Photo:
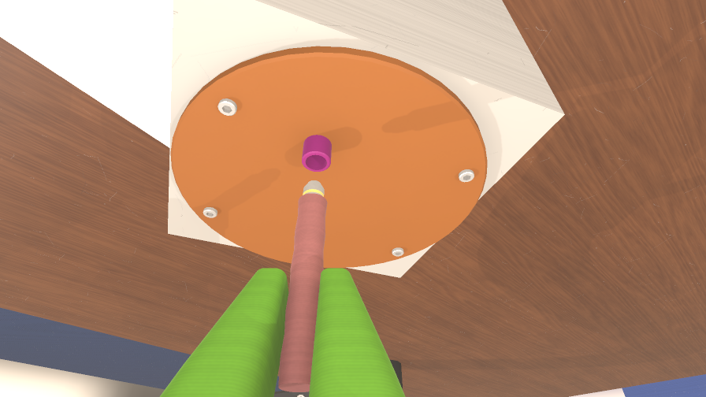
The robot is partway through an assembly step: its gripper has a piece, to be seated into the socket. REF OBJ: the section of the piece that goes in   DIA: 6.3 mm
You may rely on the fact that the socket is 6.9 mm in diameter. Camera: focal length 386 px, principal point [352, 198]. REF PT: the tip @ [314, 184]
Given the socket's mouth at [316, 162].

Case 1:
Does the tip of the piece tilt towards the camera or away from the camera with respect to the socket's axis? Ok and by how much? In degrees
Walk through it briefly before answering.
If it were straight, the piece would be seen about 49° from end-on
It's seen about 49° from end-on
Its tail end leans 49 - 49 = 0°
=> 0 degrees
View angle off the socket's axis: 46 degrees
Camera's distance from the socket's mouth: 12.5 cm
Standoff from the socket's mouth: 9.4 mm
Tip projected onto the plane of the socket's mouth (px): [316, 162]
